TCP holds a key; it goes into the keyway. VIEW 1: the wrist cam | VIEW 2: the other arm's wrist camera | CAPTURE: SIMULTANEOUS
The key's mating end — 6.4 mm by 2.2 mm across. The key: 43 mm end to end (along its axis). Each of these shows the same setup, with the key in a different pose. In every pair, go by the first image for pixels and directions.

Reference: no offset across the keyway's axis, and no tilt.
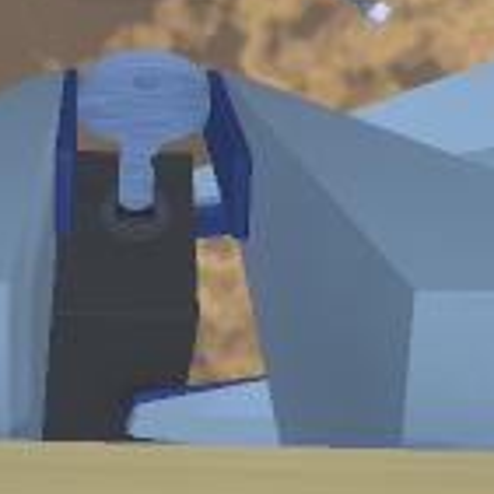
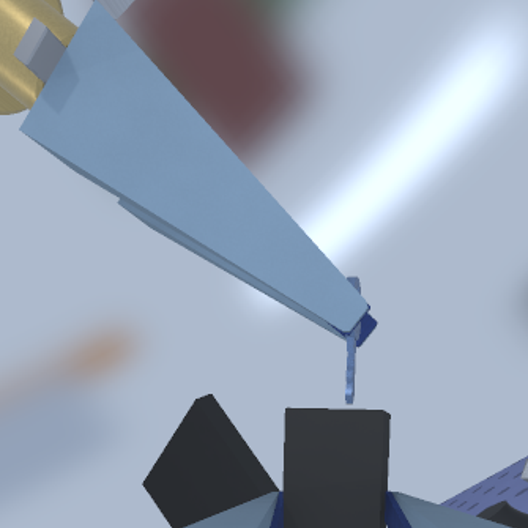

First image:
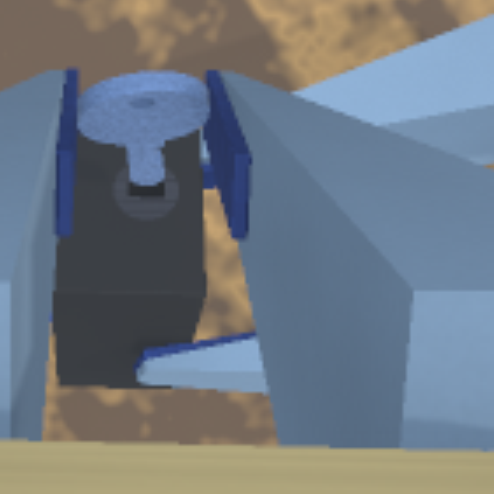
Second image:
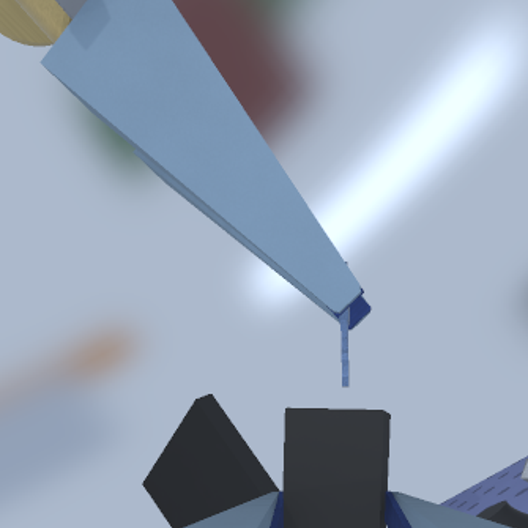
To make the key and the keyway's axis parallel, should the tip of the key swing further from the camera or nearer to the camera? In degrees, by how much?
4° nearer

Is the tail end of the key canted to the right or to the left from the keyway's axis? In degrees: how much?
4° left

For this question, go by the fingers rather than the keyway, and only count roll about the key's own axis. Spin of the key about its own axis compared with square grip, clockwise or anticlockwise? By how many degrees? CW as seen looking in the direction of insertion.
6° anticlockwise

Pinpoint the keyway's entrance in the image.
[146, 189]

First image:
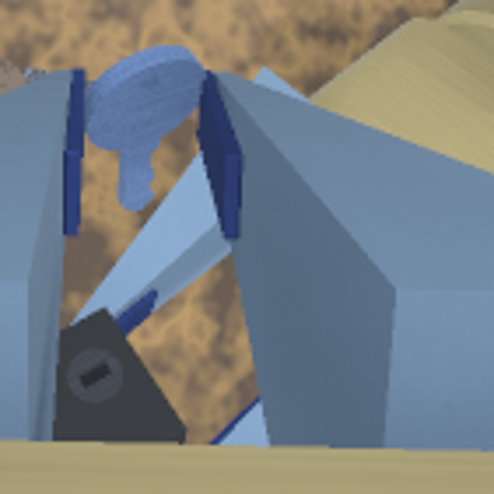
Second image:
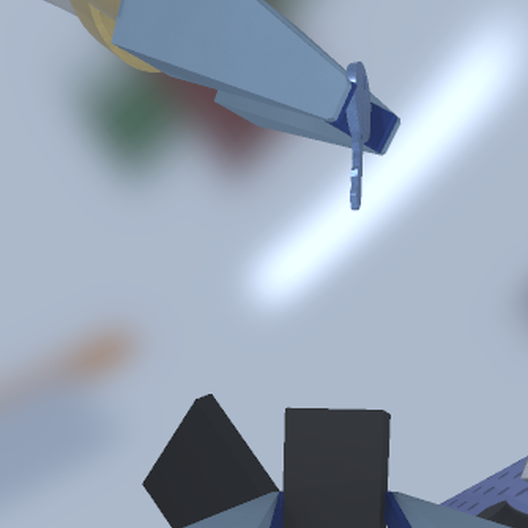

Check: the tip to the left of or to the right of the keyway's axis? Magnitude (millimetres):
6 mm right

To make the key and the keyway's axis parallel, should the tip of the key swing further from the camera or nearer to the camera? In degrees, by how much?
0°

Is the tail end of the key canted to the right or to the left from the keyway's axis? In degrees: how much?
0°

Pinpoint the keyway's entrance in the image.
[95, 375]

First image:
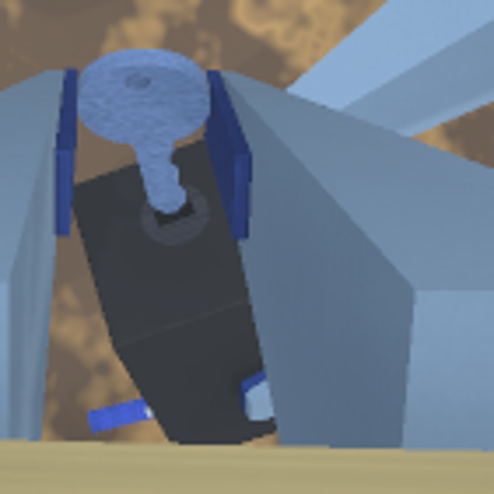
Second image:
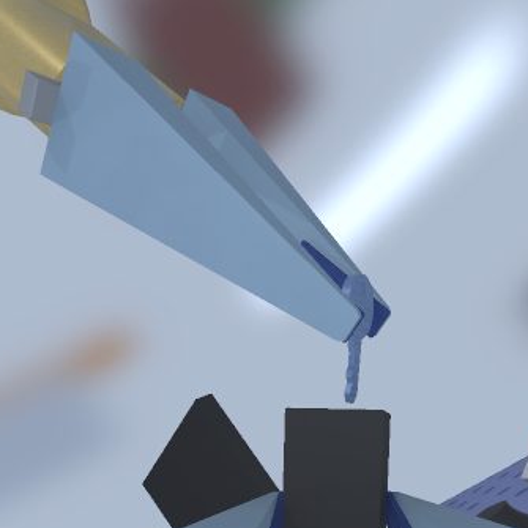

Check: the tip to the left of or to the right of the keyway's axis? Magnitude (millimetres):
0 mm

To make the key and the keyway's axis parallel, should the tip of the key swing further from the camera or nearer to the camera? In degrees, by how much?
3° further

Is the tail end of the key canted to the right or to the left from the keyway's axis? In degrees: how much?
4° right

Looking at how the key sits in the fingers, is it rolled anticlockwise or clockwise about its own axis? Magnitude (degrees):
1° clockwise

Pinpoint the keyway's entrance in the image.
[174, 213]

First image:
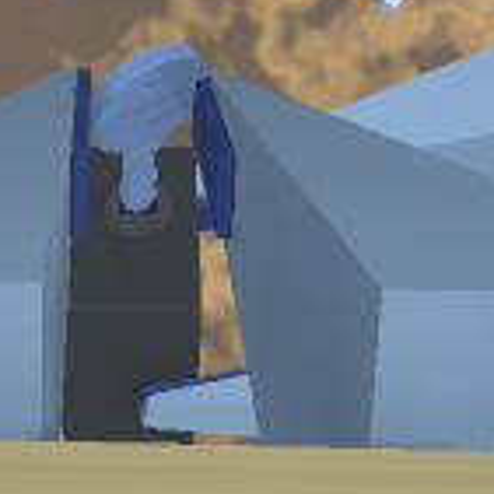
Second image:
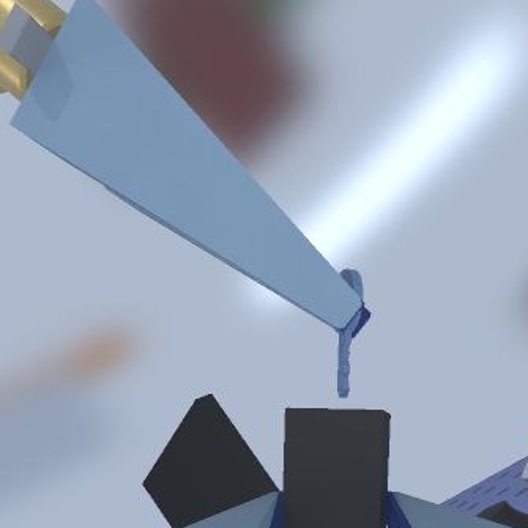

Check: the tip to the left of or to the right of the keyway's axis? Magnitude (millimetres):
0 mm

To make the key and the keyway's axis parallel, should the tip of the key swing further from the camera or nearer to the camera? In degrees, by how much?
0°

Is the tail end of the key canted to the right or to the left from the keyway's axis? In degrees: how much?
3° right

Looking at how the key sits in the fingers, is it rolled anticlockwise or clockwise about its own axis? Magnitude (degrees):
31° anticlockwise

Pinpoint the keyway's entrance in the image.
[138, 206]

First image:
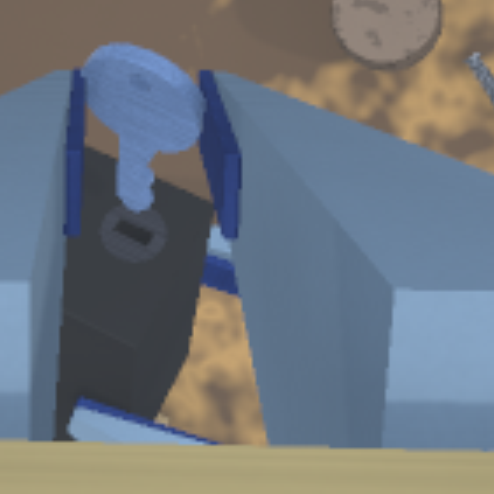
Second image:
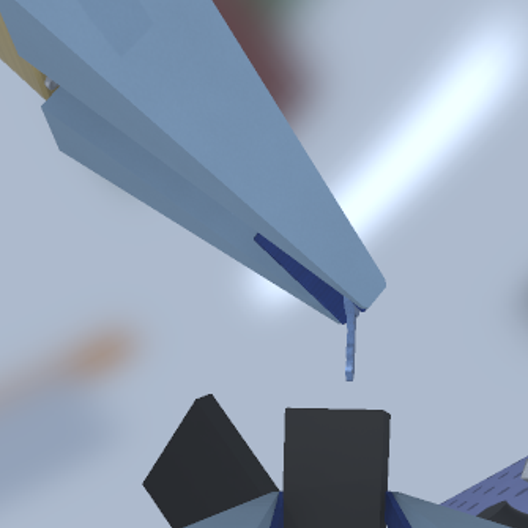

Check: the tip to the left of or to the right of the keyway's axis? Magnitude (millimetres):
0 mm

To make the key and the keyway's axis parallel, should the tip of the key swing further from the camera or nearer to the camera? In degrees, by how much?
0°

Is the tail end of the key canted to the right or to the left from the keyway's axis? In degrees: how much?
0°

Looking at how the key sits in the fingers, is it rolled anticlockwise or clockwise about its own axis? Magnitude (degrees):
27° clockwise

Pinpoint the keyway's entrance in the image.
[133, 232]
